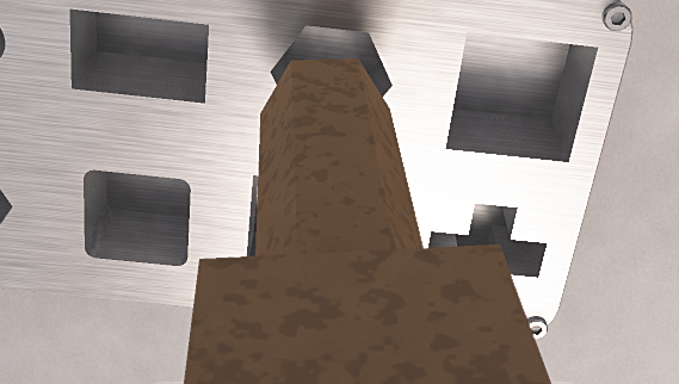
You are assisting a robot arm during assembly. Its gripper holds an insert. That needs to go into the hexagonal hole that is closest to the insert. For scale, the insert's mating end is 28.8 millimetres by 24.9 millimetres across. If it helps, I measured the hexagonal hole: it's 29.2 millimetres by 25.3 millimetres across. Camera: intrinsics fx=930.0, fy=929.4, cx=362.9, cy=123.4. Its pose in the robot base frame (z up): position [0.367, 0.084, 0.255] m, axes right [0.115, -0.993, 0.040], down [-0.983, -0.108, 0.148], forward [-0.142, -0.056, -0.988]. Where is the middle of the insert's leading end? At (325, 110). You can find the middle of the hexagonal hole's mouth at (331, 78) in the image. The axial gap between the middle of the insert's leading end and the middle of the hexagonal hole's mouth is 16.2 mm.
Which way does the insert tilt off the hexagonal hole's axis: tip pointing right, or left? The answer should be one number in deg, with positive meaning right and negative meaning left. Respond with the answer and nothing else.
-4.7

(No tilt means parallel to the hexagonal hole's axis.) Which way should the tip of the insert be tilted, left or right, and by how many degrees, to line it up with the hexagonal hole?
Right, 4.7 degrees

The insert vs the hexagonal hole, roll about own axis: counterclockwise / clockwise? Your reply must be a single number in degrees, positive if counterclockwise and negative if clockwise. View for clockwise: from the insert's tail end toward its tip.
+7.0

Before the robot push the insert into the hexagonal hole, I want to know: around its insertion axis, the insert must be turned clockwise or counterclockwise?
Clockwise

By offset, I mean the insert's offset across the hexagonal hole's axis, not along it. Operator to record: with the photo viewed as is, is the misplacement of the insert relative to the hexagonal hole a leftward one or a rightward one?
Leftward

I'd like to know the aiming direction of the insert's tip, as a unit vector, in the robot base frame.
[0.32, 0.08, -0.94]

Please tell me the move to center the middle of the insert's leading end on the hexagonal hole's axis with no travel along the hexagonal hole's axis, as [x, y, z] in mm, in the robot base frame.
[0.6, -0.8, 0.2]

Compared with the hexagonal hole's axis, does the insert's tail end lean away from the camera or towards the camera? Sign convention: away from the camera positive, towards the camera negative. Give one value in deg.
+0.1

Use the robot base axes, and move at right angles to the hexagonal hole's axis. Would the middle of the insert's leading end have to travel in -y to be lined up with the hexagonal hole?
Yes
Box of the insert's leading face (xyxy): [264, 58, 386, 160]
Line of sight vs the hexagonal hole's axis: 24.3 deg
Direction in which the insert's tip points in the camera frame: [-0.08, -0.46, 0.88]
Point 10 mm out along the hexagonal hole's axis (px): (330, 96)
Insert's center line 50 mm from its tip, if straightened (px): (315, 237)
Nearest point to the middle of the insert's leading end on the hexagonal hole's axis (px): (329, 108)
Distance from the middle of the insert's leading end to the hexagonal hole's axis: 1.0 mm
